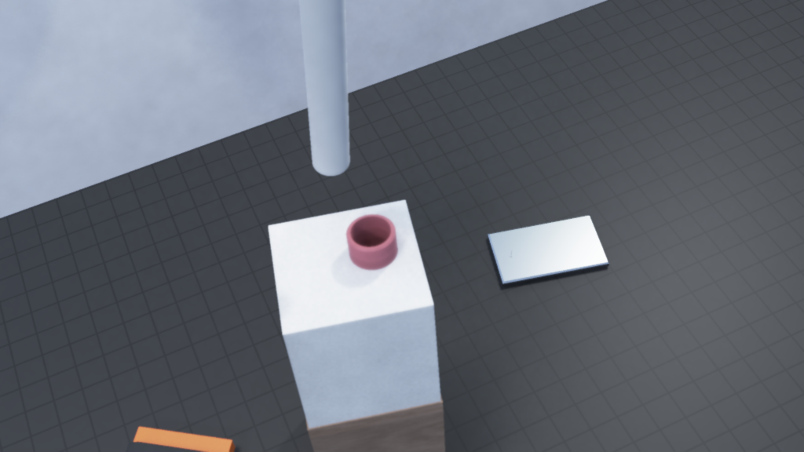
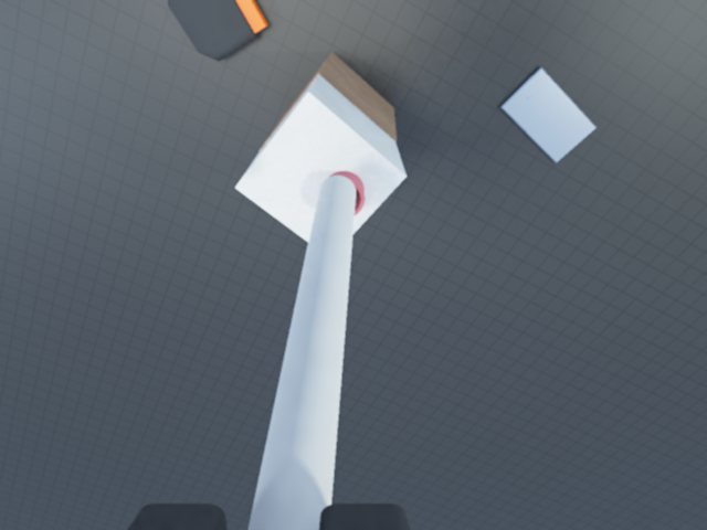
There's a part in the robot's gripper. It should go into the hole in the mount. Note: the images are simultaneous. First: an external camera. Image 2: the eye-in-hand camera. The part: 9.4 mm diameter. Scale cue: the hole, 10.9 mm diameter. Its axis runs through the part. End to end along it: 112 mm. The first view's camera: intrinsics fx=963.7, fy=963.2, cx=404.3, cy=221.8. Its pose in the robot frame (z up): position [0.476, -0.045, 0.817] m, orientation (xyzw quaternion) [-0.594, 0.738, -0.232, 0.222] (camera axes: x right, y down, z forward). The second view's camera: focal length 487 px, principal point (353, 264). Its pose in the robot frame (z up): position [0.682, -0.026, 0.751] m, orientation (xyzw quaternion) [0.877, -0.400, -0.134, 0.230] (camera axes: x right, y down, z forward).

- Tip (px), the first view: (331, 161)
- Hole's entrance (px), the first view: (370, 231)
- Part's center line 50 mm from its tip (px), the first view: (322, 14)
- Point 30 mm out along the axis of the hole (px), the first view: (359, 149)
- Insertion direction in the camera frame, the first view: [0.07, 0.67, 0.74]
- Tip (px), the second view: (337, 192)
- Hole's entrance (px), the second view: (343, 199)
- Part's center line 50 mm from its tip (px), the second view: (318, 326)
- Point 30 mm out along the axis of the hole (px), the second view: (341, 239)
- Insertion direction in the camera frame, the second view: [0.00, -0.46, 0.89]
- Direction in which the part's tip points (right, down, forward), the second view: [0.04, -0.59, 0.81]
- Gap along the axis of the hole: 21.6 mm
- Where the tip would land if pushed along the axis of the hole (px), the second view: (339, 168)
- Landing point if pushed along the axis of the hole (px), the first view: (341, 218)
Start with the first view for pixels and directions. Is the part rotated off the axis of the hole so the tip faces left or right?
Left
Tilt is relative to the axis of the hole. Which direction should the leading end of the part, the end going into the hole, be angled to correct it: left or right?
right
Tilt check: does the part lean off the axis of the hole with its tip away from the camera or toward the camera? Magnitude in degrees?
Away, 8°
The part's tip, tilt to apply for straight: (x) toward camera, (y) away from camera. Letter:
x
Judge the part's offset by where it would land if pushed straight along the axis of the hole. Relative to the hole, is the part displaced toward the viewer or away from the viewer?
Away from the viewer
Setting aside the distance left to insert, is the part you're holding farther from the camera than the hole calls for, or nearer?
Farther
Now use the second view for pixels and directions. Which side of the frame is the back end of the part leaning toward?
Left
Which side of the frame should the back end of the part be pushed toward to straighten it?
Right
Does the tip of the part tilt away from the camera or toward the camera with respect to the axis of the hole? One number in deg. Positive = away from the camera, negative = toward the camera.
-9
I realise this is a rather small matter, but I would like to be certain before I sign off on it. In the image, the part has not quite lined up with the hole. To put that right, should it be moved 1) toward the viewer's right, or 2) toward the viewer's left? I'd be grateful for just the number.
1
